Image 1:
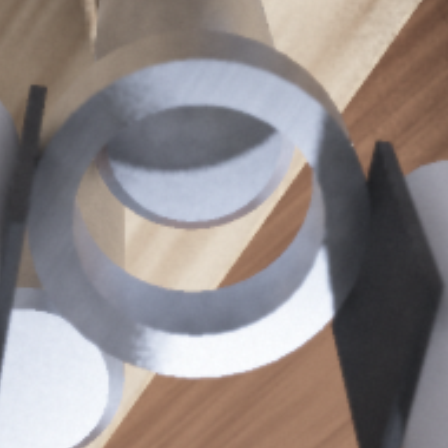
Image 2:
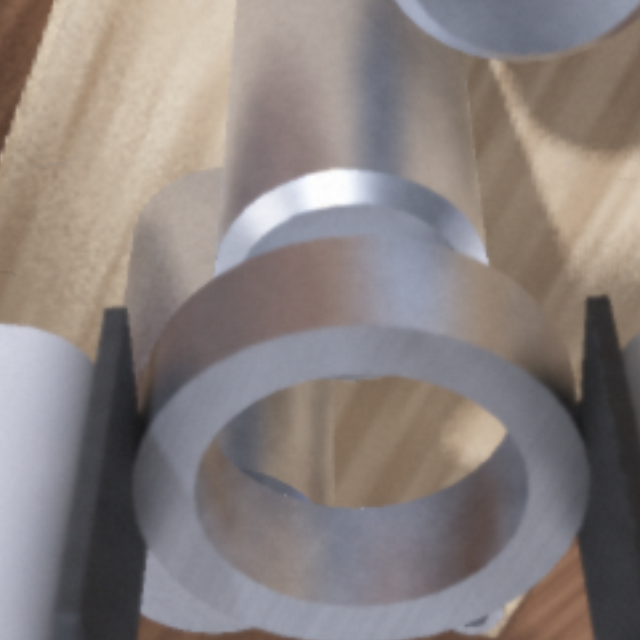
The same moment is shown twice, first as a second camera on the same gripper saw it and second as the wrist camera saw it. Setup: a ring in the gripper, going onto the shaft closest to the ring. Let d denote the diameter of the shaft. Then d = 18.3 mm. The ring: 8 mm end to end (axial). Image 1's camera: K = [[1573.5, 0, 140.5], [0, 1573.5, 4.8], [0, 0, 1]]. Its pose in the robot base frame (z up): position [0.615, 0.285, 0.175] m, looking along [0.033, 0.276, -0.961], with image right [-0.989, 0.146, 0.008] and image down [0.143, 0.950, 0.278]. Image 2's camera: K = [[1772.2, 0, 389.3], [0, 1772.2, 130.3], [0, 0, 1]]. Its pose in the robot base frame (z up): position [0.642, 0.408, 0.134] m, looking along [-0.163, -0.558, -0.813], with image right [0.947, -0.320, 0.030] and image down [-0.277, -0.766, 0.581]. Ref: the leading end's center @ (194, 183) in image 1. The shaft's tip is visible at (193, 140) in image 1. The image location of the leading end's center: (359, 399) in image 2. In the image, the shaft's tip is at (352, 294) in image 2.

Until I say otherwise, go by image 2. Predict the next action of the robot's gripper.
It's lined up and straight, so push it straight on.
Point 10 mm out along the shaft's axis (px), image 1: (198, 184)
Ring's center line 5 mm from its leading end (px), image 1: (197, 207)
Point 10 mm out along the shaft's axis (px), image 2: (354, 401)
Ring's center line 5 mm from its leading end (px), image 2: (360, 458)
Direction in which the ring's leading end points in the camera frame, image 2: [-0.03, -0.58, 0.81]
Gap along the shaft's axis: 10 mm
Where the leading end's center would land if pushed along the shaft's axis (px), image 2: (357, 294)
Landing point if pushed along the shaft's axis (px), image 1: (190, 139)
